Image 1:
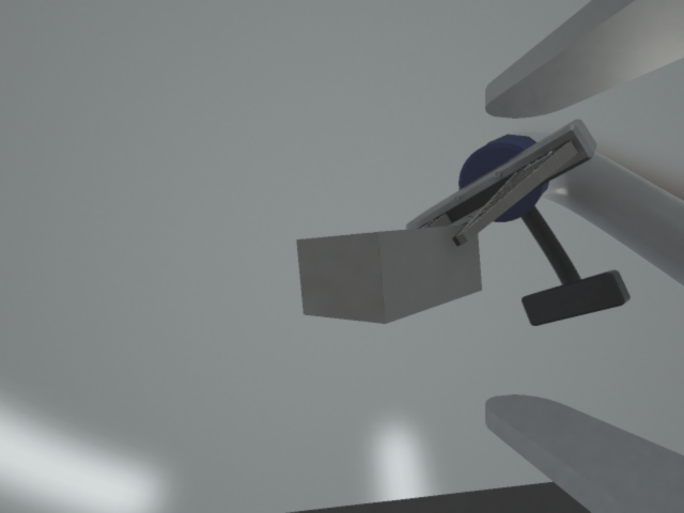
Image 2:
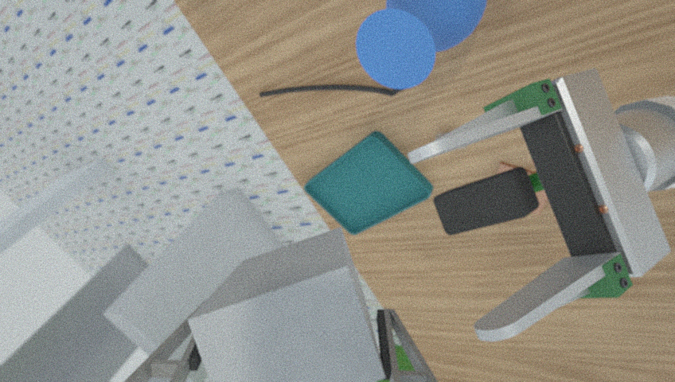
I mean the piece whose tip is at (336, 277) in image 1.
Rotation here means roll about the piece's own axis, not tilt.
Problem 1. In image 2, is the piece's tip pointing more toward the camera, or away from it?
Away
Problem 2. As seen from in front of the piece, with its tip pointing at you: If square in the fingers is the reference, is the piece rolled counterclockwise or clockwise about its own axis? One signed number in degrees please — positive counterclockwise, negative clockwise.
-22
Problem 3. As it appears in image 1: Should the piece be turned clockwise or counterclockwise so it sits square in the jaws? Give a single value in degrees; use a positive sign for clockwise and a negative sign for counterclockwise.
-22
